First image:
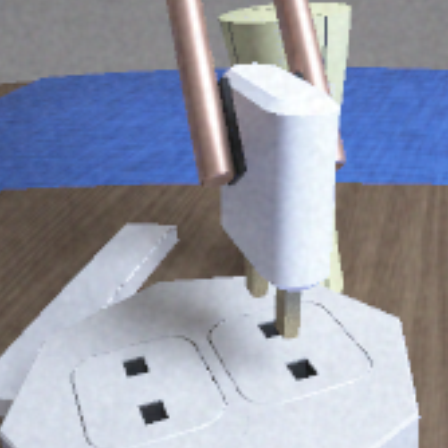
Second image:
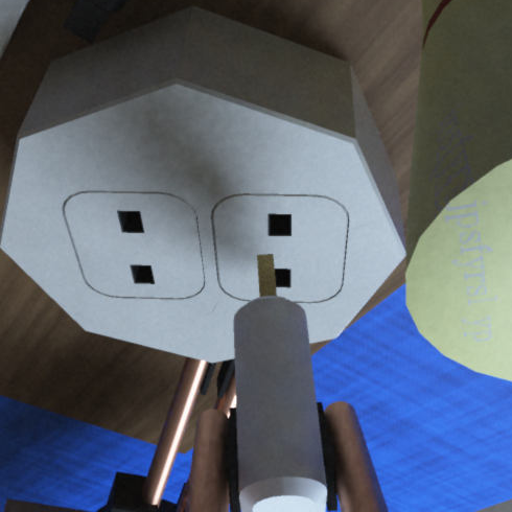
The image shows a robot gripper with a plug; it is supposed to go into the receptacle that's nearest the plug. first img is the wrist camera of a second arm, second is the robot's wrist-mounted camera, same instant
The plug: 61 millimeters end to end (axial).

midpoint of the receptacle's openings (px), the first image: (286, 348)
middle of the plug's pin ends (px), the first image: (271, 312)
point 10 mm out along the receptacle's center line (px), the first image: (283, 316)
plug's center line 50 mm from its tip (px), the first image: (275, 125)
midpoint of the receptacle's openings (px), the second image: (279, 252)
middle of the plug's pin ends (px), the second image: (266, 287)
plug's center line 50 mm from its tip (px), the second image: (280, 478)
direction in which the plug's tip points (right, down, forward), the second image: [-0.04, -0.72, 0.69]
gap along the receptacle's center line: 12.1 mm
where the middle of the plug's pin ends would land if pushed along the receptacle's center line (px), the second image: (268, 252)
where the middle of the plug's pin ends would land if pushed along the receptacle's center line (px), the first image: (275, 350)

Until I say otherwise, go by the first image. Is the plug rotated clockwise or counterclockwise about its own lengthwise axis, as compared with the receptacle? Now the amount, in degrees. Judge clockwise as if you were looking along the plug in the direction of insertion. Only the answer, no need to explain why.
counterclockwise, 1 deg

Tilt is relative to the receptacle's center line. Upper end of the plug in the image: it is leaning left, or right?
right

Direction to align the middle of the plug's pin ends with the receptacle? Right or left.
right

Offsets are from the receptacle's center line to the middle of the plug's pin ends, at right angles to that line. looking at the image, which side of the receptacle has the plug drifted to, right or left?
left

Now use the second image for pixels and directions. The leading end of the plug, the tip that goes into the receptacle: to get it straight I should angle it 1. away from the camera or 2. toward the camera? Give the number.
1

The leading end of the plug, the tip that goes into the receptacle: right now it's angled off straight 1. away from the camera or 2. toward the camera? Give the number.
2

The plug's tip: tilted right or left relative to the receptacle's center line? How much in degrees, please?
left, 6 deg

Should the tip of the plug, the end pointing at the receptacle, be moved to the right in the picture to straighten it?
Yes
